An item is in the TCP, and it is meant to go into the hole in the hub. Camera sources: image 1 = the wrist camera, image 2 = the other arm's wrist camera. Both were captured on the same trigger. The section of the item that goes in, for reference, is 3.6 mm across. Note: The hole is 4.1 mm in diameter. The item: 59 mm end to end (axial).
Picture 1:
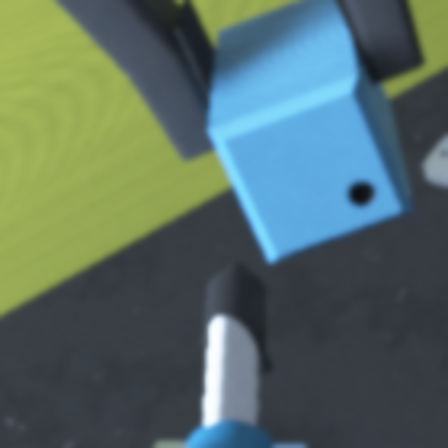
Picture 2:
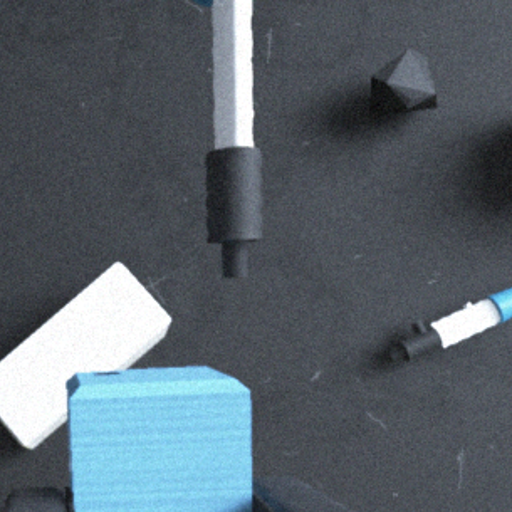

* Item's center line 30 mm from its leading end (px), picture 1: (232, 409)
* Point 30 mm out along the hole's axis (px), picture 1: (378, 306)
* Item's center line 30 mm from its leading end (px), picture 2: (231, 59)
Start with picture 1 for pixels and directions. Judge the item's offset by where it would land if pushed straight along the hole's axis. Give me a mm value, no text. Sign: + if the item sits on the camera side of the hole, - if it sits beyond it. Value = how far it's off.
-4
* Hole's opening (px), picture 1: (361, 193)
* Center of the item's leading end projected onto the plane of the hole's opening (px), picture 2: (236, 369)
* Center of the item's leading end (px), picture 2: (235, 277)
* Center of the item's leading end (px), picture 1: (237, 273)
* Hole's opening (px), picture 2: (106, 373)
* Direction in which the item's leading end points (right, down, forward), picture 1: [-0.02, -0.37, 0.93]
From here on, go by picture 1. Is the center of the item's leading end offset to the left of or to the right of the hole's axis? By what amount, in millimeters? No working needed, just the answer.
Left, 18 mm
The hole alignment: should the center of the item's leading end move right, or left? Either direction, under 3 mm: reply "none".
Right
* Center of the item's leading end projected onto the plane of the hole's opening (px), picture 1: (238, 226)
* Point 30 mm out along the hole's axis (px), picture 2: (99, 165)
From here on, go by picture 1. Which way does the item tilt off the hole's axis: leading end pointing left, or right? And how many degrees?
0°
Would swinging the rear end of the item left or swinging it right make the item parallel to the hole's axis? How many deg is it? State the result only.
0°
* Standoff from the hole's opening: 13 mm
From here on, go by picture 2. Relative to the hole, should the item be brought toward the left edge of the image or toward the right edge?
It should be brought toward the left edge.
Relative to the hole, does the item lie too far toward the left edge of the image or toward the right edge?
It lies too far toward the right edge.
